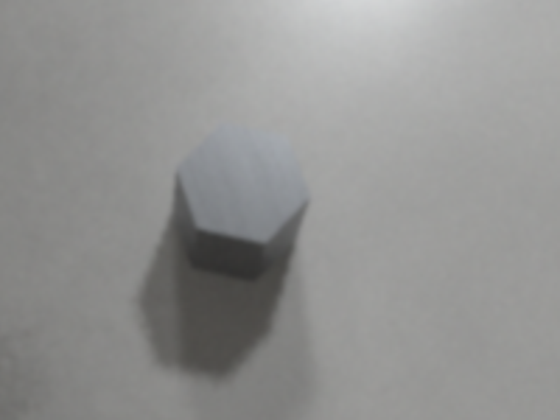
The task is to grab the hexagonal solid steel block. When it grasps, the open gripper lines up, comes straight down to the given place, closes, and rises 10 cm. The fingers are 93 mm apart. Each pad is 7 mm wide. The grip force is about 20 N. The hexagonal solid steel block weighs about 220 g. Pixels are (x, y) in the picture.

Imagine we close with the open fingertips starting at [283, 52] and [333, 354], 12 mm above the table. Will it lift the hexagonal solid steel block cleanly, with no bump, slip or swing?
No
